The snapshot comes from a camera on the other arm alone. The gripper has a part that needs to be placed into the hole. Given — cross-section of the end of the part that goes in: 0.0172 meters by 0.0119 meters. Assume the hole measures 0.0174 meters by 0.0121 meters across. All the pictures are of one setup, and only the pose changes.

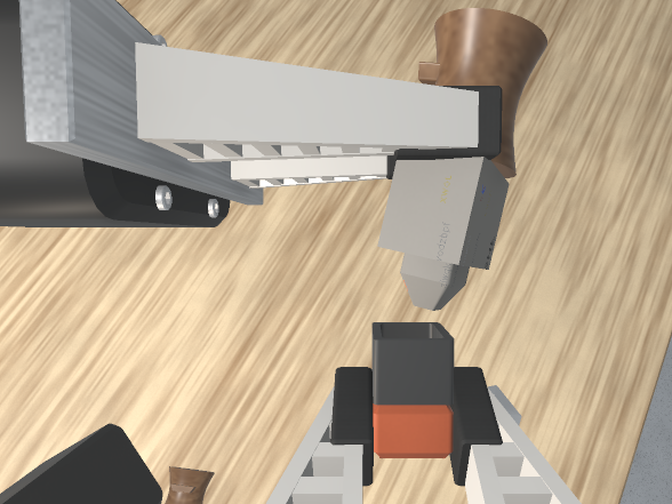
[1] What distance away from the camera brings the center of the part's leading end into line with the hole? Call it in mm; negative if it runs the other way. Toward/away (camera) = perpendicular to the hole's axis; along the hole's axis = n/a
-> -13.8
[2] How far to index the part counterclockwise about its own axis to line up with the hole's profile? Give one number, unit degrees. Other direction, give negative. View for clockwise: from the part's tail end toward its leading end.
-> +24
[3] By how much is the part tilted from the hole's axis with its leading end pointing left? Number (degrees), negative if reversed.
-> +12
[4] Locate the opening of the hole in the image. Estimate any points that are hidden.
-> (409, 330)

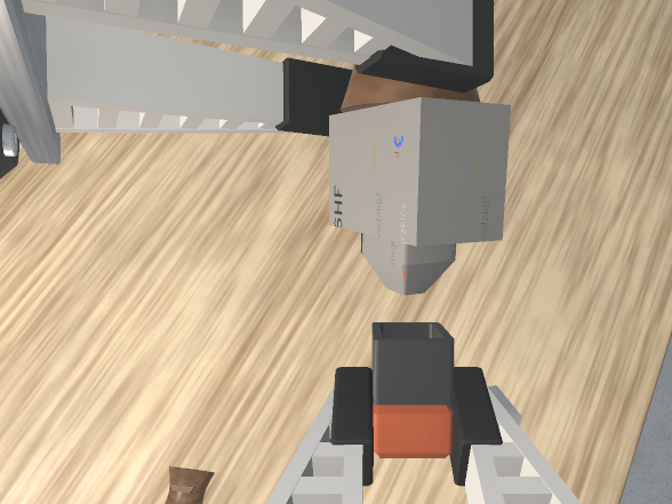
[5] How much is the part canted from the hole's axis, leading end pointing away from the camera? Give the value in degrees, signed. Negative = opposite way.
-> +8
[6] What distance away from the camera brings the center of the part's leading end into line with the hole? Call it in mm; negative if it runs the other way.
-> +5.9
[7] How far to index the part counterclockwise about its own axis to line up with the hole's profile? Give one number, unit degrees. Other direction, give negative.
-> -28
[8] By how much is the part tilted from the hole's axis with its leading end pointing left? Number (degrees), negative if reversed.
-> +1
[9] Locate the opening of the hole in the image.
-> (409, 330)

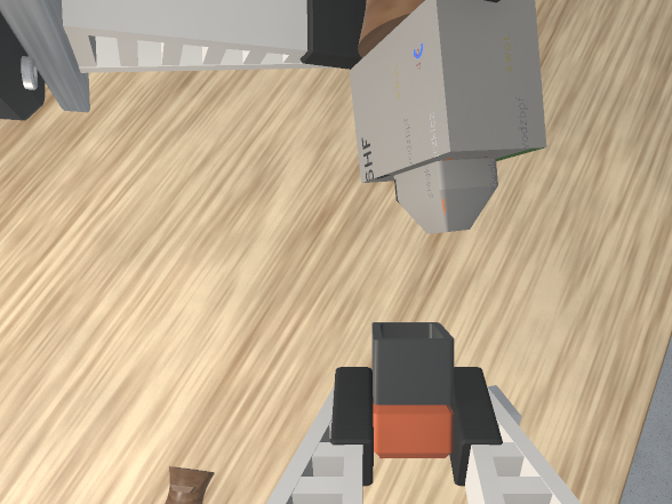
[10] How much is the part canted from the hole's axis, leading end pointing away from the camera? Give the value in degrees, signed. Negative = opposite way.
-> +1
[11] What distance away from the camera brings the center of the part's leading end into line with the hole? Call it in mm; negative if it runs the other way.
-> +12.5
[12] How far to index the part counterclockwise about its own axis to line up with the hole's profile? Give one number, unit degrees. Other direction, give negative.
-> -23
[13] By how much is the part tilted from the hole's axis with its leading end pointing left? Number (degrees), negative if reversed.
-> -6
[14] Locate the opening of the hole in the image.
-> (409, 330)

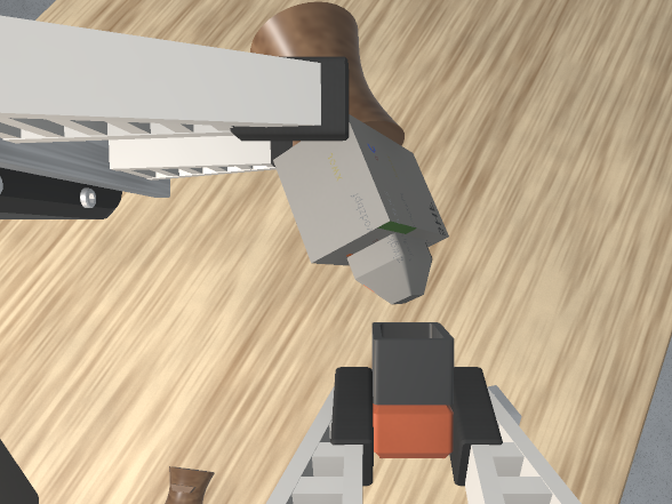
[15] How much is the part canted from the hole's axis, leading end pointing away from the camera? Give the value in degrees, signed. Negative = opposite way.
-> -14
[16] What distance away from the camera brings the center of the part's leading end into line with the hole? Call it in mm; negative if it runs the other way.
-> +1.8
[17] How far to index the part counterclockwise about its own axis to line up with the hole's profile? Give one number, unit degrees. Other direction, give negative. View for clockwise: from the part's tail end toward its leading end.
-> +26
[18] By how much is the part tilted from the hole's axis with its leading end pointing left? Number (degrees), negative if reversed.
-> -22
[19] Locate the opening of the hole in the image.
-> (409, 330)

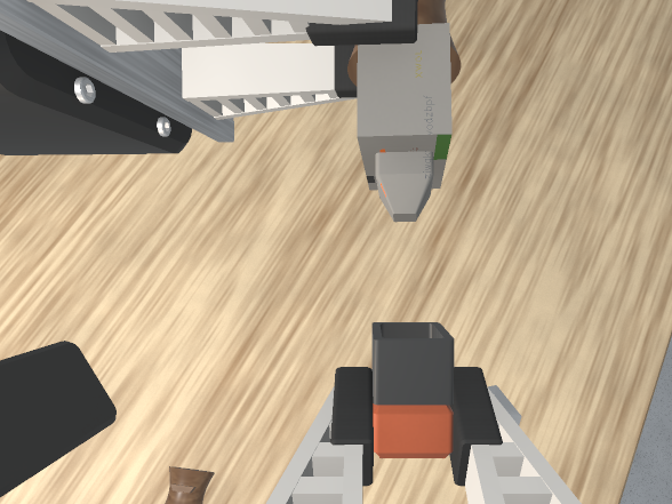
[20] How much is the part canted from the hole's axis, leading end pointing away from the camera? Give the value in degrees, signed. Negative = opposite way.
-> -12
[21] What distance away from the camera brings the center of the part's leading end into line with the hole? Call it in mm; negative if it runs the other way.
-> -4.8
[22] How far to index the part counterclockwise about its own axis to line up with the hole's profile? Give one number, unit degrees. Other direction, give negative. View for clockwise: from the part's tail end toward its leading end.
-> +5
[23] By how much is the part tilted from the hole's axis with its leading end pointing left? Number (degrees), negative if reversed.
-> -1
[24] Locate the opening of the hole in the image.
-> (409, 330)

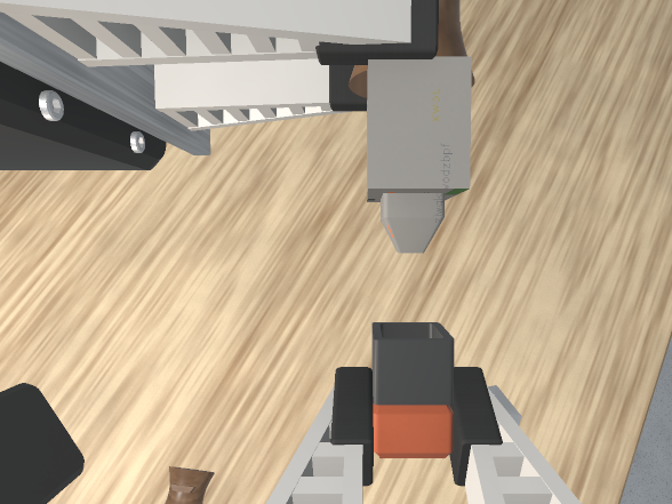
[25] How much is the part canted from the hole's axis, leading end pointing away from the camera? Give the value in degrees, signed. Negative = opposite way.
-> 0
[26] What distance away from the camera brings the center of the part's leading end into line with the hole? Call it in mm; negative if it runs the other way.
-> 0.0
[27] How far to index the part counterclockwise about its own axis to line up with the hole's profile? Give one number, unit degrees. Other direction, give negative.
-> 0
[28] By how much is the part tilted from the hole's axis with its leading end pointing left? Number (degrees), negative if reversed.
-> 0
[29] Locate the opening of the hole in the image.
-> (409, 330)
